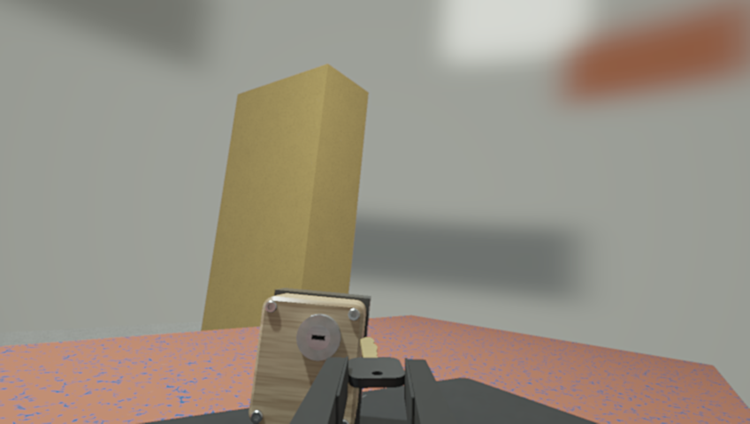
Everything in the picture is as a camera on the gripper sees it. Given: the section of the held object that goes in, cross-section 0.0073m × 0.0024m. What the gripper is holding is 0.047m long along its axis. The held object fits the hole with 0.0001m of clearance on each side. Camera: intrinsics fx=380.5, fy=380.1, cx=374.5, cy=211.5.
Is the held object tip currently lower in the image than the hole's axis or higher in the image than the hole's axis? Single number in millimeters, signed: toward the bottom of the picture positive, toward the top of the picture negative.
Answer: -4.5

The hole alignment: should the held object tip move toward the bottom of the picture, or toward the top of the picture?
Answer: Down

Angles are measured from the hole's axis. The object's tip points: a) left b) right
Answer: a

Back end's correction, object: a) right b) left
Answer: b

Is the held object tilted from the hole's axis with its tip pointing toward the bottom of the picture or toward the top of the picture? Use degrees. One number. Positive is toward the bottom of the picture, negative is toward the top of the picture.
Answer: -7

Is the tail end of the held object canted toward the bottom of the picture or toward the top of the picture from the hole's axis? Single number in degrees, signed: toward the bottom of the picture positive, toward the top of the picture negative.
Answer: +7

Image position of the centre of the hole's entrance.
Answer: [318, 337]

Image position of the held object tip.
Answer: [367, 340]

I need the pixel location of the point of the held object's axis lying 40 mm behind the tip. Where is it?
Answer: [376, 374]

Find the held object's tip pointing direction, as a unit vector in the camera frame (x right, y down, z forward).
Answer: [-0.09, 0.02, 1.00]

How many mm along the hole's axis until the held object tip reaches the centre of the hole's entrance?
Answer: Unclear from nearly end-on: roughly 16 to 39 mm. A look from the side would settle it.

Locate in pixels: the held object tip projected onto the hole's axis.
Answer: [306, 349]

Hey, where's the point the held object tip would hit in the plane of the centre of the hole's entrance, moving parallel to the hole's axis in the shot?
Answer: [370, 329]
